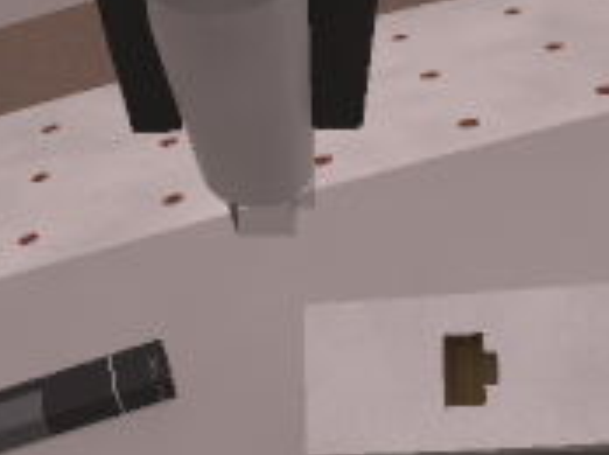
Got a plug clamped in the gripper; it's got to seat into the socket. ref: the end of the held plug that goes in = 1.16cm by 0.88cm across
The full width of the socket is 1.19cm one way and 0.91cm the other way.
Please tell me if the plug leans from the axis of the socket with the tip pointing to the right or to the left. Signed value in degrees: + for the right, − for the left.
-15
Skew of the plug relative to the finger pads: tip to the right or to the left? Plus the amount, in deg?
0°
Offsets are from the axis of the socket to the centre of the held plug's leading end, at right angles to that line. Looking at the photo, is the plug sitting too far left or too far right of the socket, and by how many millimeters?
Too far left, 13.6 mm
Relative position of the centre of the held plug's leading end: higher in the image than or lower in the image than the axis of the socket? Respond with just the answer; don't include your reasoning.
higher
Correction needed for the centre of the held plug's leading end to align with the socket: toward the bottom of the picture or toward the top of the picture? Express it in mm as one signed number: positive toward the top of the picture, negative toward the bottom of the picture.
-15.1
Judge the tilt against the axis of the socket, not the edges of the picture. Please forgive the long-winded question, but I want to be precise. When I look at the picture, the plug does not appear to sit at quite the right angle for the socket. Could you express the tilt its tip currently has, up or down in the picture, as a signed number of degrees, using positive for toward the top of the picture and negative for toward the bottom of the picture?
-5°
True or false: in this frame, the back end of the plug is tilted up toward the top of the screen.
True
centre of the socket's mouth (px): [463, 369]
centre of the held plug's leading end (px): [267, 188]
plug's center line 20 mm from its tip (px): [254, 116]
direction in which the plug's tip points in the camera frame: [-0.01, 0.28, 0.96]
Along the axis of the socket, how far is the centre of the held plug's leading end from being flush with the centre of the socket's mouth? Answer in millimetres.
Can't tell exactly when looking along the axis: roughly 50 to 68 mm. A look from the side would help.
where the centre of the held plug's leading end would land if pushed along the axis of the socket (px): [382, 283]
